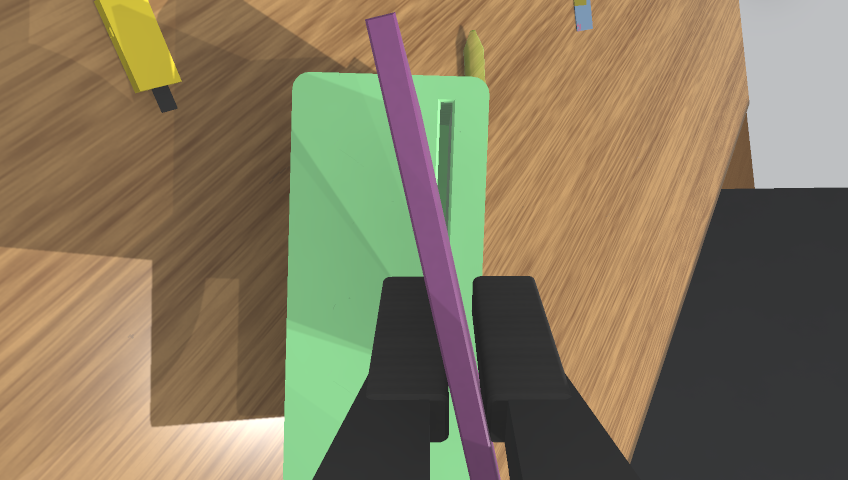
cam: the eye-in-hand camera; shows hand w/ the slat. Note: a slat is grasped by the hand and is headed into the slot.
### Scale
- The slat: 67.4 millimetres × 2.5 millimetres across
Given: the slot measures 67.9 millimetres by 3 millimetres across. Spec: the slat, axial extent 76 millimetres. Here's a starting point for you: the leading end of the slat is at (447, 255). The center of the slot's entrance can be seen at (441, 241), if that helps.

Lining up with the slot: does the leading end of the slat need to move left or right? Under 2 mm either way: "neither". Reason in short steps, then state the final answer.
Leading end at (447, 255), slot at (441, 241)
Gap along the axis ≈ 4.5 mm
Pushed straight in, it lands at (446, 254)
Its miss has a component of 5.3 px right
Scale that way ≈ 4.07 px/mm
Offset = 5.3 / 4.07 = 1.3 mm
So: neither
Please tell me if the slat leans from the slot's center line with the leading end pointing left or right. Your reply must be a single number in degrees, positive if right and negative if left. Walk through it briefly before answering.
Leading end at (447, 255)
50 mm back along its center line: (455, 318)
If it were straight, that would be at (456, 280)
The difference has a component of 0.6 px left
At about 7.21 px/mm, that's 0.6 / 7.21 = 0.1 mm
Its tail end leans asin(0.1 / 50) = 0° that way
So: 0
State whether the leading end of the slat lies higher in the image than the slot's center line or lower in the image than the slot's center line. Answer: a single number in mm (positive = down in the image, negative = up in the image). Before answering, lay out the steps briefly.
Leading end at (447, 255), slot at (441, 241)
Gap along the axis ≈ 4.5 mm
Pushed straight in, it lands at (446, 254)
Its miss has a component of 12.7 px down in the image
Scale that way ≈ 4.06 px/mm
Offset = 12.7 / 4.06 = 3.1 mm
So: 3.1
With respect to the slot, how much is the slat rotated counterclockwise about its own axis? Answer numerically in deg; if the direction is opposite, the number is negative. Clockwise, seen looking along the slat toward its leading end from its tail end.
14
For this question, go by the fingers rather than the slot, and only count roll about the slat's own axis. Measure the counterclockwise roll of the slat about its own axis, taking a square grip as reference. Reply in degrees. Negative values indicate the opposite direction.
12
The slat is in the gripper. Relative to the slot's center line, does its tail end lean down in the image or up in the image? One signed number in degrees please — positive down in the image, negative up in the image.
6
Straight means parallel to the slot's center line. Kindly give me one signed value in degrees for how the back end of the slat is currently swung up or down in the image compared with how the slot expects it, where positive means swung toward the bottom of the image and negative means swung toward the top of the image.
+6°
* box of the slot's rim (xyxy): [430, 101, 452, 377]
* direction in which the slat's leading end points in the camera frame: [0.02, -0.15, 0.99]
